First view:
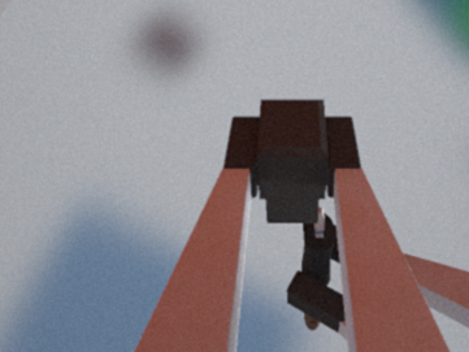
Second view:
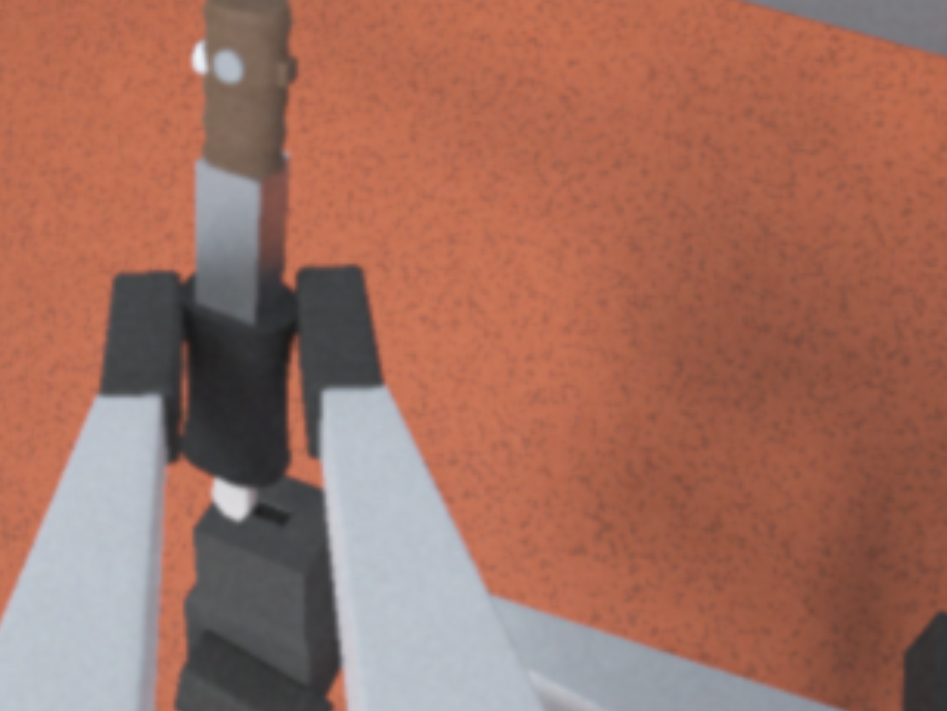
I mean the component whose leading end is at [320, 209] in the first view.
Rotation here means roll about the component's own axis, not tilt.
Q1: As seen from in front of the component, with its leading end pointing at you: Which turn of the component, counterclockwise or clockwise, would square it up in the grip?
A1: Clockwise

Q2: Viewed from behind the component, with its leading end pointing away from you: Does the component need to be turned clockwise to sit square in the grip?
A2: No

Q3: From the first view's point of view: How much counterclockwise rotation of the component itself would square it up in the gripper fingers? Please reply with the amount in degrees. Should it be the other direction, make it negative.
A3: -31

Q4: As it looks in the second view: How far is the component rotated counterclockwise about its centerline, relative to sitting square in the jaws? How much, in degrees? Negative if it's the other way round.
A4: -31
